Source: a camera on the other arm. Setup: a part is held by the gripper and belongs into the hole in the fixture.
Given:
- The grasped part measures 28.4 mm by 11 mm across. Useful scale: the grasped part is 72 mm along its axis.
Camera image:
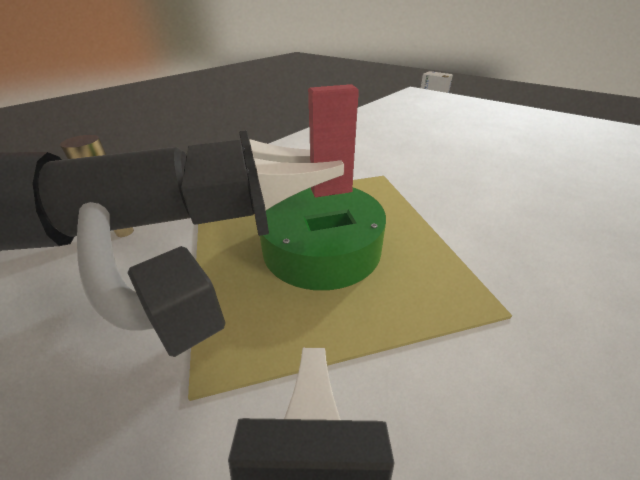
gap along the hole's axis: 25.0 mm
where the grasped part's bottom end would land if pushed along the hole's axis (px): [331, 219]
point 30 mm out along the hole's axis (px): [329, 186]
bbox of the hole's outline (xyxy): [305, 210, 353, 229]
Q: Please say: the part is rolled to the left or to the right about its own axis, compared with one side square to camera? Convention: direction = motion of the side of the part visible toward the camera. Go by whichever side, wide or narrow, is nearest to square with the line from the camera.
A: right
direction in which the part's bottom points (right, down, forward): [0.01, 0.79, 0.62]
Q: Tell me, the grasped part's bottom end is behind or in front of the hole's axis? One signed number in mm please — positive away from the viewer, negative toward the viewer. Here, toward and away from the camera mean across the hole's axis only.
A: +0.5
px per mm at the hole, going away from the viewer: 0.7
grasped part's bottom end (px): [331, 191]
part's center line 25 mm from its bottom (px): [332, 160]
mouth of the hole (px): [329, 219]
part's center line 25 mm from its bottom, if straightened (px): [332, 160]
